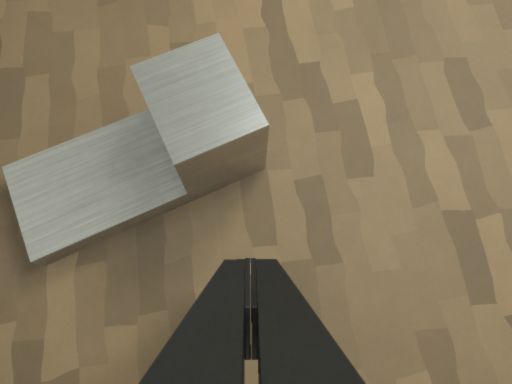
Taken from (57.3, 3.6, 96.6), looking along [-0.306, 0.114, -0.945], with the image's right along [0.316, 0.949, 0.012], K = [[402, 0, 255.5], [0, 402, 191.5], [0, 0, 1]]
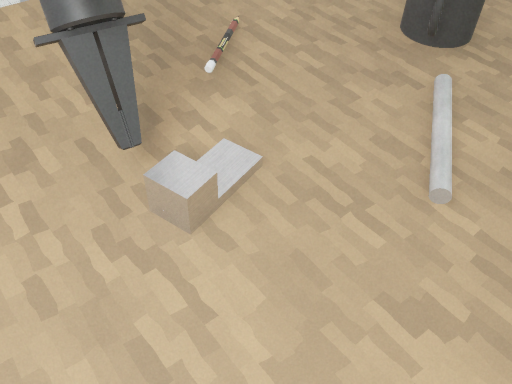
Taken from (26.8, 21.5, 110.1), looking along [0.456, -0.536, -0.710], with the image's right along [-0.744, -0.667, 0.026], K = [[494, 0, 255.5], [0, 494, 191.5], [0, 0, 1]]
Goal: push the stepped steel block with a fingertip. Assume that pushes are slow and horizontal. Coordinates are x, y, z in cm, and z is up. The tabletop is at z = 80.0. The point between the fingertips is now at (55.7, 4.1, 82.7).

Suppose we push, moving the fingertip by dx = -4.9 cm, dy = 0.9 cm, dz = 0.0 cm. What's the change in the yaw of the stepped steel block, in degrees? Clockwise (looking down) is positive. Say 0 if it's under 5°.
-12
